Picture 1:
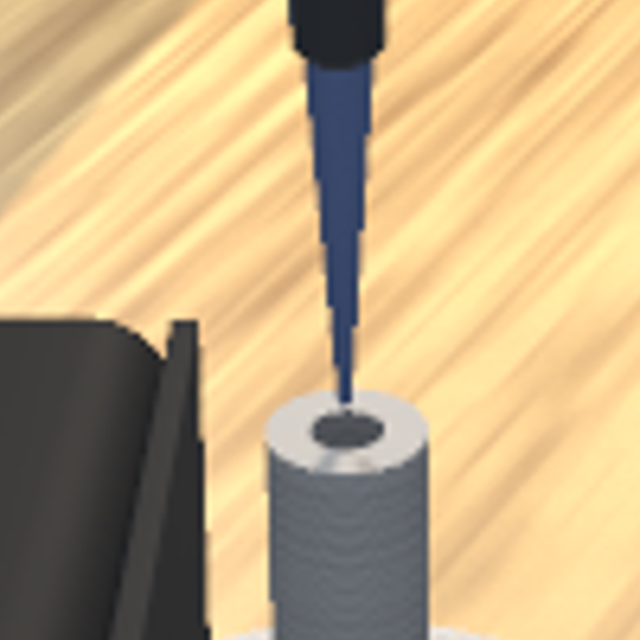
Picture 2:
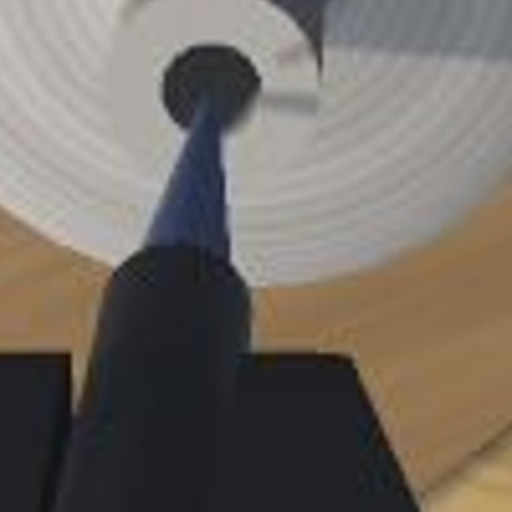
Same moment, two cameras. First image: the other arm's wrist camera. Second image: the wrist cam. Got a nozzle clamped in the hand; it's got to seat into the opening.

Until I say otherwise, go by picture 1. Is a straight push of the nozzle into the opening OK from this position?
Yes. It's lined up and straight, so push it straight in.
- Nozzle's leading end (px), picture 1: [344, 402]
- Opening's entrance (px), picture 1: [346, 430]
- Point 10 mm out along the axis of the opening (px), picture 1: [345, 318]
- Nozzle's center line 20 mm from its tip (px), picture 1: [340, 171]
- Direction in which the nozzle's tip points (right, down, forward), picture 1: [-0.01, 0.83, 0.56]
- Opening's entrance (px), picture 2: [211, 91]
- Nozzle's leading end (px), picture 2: [209, 106]
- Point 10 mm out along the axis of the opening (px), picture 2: [202, 147]
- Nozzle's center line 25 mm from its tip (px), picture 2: [183, 268]
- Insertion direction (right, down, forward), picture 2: [0.00, -0.31, 0.95]
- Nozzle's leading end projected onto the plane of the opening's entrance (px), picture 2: [211, 93]
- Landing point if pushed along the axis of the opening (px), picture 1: [345, 430]
